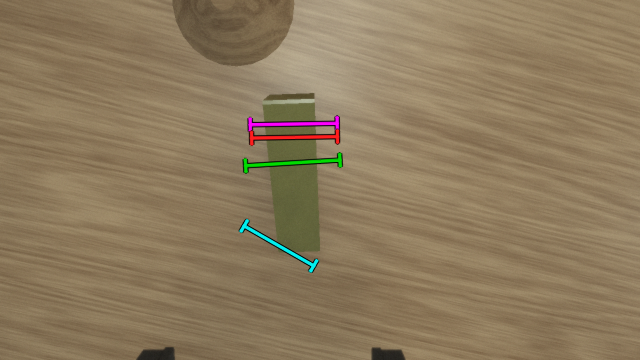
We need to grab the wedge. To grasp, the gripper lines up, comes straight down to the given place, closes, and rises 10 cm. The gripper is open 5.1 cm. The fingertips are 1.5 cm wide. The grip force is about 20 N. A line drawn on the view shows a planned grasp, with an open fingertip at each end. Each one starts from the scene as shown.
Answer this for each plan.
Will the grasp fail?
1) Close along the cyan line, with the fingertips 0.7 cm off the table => Yes.
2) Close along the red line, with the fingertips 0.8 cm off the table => No.
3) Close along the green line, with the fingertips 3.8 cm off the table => Yes.
